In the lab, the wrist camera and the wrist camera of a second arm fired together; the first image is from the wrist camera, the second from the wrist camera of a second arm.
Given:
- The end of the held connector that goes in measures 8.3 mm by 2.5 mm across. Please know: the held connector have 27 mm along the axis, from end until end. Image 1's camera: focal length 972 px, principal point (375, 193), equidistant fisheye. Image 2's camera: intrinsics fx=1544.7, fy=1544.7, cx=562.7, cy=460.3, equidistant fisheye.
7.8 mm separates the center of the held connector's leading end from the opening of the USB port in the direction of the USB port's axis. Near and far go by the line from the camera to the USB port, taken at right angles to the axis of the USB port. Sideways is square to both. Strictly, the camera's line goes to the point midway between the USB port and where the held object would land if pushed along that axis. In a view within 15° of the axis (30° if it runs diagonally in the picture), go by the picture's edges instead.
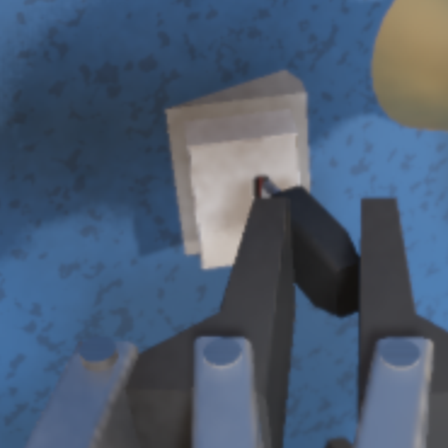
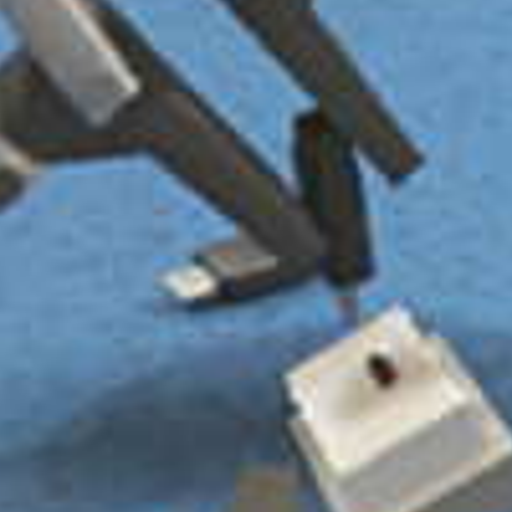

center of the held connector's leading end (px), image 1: (268, 200)
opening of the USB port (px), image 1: (262, 196)
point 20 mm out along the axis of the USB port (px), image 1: (278, 266)
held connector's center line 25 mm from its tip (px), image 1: (342, 282)
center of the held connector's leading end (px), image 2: (349, 311)
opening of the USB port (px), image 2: (382, 370)
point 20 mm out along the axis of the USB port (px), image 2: (315, 257)
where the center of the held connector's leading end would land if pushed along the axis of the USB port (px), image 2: (374, 354)
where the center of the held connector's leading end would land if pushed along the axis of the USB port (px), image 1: (262, 175)

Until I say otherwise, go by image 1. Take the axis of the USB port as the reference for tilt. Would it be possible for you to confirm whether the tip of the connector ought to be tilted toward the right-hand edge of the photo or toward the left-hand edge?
It ought to be tilted toward the right-hand edge.

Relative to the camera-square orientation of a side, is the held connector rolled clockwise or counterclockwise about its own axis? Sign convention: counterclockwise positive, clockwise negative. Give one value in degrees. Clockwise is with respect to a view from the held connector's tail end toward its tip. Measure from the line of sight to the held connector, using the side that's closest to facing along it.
-30.2

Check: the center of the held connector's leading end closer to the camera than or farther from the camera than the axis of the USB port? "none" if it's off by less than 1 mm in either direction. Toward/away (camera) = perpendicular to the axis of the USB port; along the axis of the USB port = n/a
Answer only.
closer

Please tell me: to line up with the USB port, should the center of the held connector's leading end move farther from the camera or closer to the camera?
farther

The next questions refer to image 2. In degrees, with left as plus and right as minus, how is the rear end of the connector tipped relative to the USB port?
-18.1°
